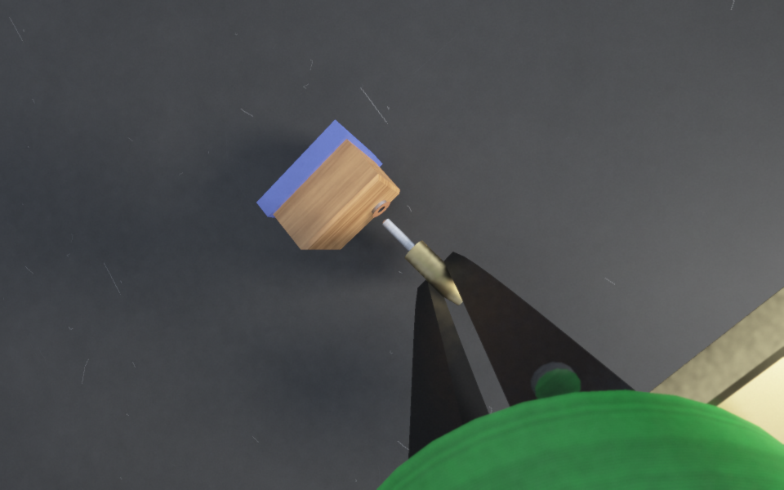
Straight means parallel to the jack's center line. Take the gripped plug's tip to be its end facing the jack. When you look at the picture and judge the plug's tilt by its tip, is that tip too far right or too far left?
The tip is too far left.
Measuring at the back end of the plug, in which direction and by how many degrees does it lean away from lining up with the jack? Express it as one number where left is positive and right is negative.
-4°
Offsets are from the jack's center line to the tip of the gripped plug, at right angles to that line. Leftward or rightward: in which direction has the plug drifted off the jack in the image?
Leftward
